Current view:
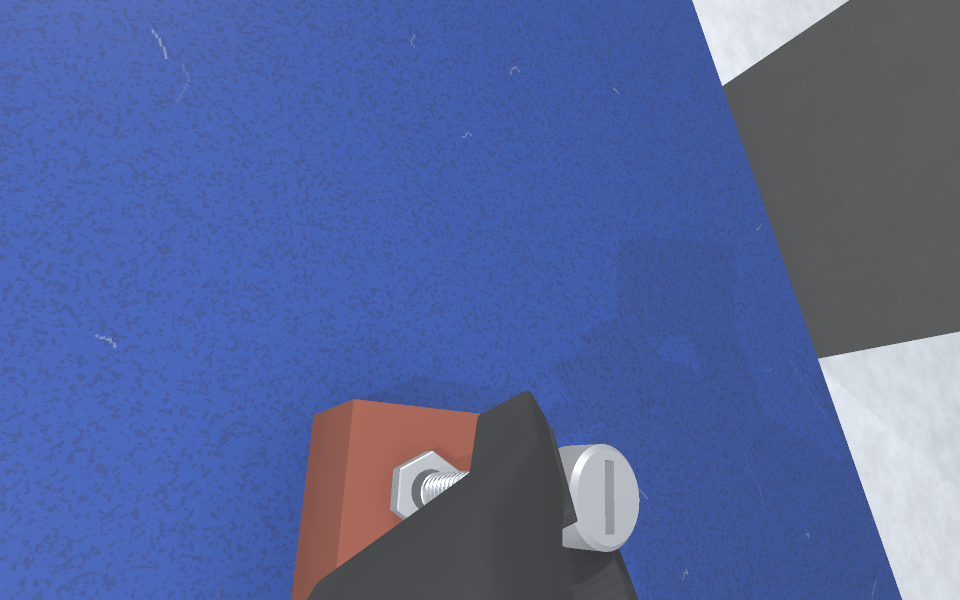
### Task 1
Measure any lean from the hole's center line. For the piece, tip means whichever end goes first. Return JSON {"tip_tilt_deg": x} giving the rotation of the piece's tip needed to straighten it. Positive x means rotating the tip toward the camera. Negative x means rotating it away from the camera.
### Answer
{"tip_tilt_deg": -9}
